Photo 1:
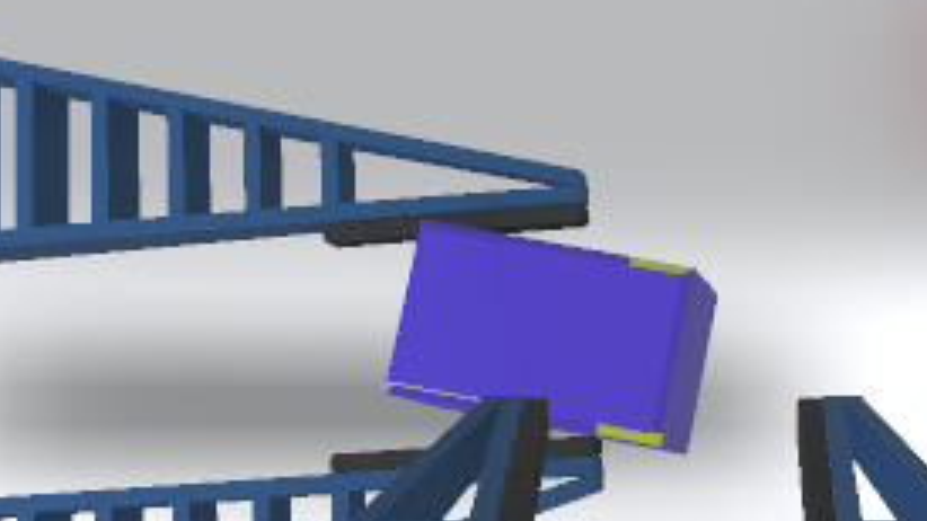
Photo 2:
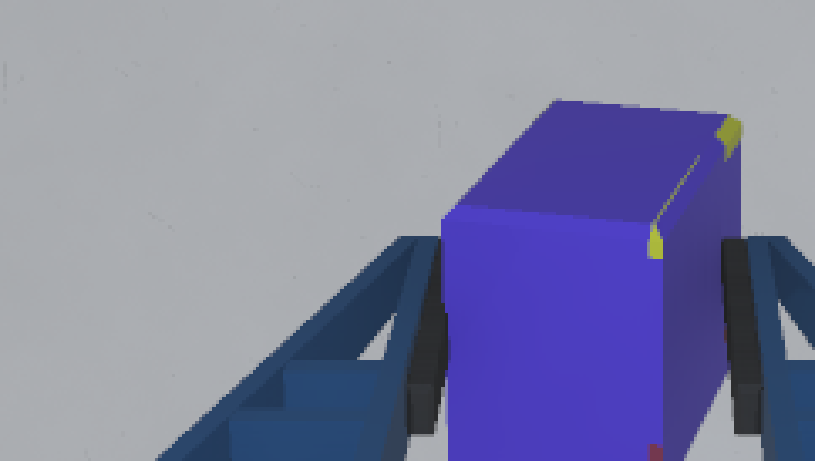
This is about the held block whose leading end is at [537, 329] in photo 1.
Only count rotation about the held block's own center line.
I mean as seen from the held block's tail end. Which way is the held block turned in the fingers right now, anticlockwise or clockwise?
Anticlockwise
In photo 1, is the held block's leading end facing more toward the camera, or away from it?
Toward
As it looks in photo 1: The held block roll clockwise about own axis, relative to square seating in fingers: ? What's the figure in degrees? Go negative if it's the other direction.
15
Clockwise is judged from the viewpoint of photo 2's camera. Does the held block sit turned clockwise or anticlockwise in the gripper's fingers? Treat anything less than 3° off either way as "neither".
Clockwise
